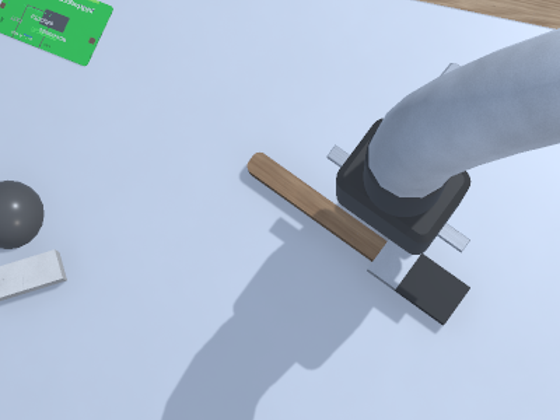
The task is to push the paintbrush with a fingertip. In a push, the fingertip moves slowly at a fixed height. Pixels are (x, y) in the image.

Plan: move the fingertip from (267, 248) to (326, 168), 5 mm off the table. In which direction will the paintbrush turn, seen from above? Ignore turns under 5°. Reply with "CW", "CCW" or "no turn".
CW
